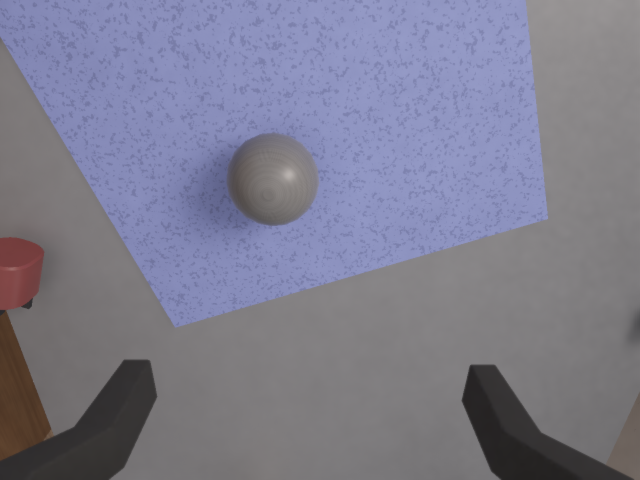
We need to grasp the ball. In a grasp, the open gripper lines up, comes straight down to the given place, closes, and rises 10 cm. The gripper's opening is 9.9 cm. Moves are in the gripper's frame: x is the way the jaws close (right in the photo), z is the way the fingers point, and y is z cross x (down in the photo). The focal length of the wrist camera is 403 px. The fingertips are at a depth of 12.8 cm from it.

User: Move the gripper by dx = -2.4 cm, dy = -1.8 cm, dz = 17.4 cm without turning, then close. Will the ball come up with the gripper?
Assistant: Yes.

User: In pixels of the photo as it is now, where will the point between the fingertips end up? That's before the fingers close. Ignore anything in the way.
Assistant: [280, 173]

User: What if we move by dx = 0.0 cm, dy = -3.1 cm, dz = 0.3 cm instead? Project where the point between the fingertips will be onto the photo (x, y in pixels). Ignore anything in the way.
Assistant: [312, 293]

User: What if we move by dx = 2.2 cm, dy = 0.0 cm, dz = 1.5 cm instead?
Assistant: [373, 351]
